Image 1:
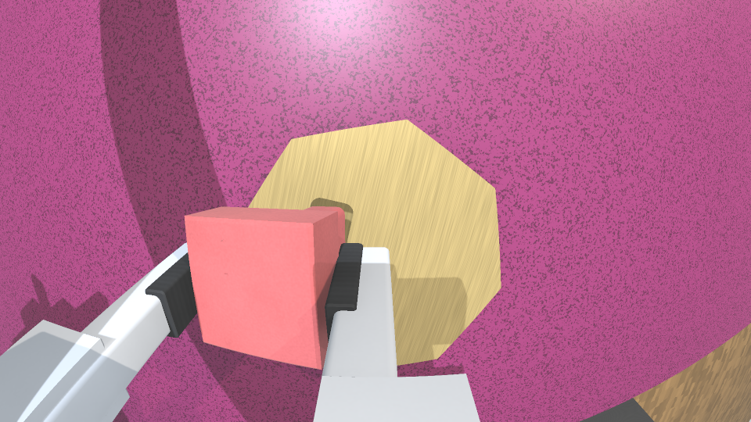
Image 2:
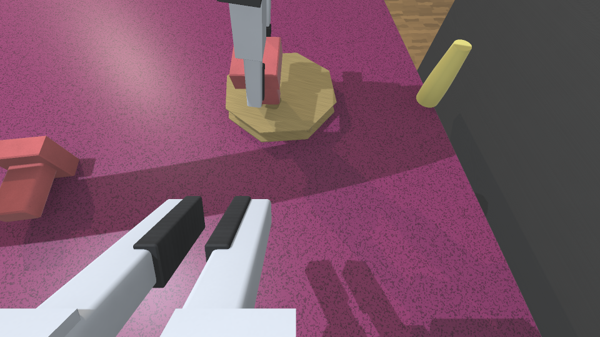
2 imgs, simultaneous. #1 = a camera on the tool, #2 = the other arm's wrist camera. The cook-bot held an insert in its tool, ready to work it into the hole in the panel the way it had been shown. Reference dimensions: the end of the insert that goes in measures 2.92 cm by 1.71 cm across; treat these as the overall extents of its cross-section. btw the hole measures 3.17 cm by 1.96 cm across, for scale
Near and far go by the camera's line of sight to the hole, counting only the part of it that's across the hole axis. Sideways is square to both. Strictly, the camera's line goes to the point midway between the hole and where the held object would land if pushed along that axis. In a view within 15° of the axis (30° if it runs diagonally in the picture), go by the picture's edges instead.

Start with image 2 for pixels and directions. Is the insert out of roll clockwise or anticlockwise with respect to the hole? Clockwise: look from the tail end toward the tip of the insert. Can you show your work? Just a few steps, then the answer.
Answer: Across its tip, its midline runs from (255, 97) to (279, 98)
Matched to the hole, that would run from (255, 95) to (278, 100)
So it's rolled about 14° anticlockwise
Answer: Anticlockwise

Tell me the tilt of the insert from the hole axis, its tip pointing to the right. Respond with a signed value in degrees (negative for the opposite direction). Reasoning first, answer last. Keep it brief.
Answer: Tip at (267, 98)
10 mm back along its center line: (265, 92)
If it were straight, that would be at (266, 91)
The difference has a component of 0.9 px to the left
At about 0.94 px/mm, that's 0.9 / 0.94 = 1.0 mm
Its tail end leans asin(1.0 / 10) = 6° that way, so its tip points to the right
Answer: +6

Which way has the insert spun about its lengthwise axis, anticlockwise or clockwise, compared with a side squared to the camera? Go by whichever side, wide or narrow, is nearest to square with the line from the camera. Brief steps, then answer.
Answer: Across its tip, its midline runs from (255, 97) to (279, 98)
Square to the camera, that would run from (255, 101) to (278, 94)
So it's rolled about 19° clockwise
Answer: Clockwise

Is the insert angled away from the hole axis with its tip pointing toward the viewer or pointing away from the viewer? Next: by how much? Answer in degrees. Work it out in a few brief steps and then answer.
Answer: If it were straight, the insert would be seen about 45° from end-on
It's seen about 33° from end-on
Its tail end leans 45 - 33 = 12° toward the viewer, so its tip points away from the viewer
Answer: 12° away

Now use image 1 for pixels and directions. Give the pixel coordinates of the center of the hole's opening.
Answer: (326, 234)

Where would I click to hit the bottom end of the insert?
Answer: (327, 238)

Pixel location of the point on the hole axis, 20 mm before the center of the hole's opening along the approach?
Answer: (320, 248)

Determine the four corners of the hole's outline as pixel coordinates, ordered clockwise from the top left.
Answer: (312, 195), (355, 205), (340, 270), (299, 260)

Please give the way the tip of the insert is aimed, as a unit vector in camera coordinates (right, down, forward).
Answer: [0.19, -0.14, 0.97]

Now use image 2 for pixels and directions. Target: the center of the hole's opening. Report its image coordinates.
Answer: (266, 100)

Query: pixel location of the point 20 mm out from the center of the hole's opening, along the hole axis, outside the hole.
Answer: (264, 87)

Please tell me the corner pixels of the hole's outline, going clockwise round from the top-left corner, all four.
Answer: (256, 91), (282, 97), (277, 110), (249, 103)

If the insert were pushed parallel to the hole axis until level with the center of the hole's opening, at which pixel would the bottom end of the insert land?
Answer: (267, 100)

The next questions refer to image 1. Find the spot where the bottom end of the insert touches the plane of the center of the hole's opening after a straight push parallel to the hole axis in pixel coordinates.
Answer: (328, 236)
